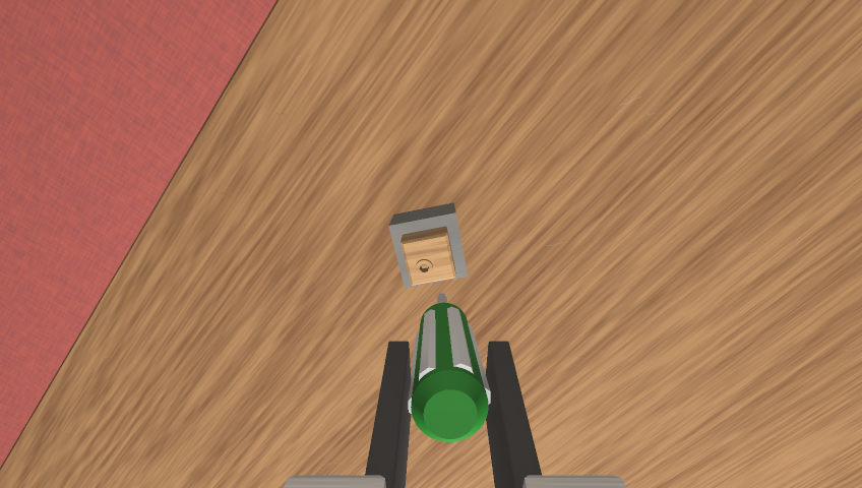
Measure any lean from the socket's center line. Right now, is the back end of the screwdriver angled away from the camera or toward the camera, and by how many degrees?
Toward the camera, 12 degrees

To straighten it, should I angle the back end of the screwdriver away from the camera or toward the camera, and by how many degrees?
Away from the camera, 12 degrees

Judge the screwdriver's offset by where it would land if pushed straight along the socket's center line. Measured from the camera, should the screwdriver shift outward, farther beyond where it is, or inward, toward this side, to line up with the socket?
Inward

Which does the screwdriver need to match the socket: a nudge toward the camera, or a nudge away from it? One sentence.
It needs a nudge toward the camera.

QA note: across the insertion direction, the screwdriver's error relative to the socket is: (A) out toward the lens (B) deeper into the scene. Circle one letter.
B

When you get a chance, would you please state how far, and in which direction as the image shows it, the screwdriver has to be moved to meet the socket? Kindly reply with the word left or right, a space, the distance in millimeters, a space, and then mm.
left 9.7 mm
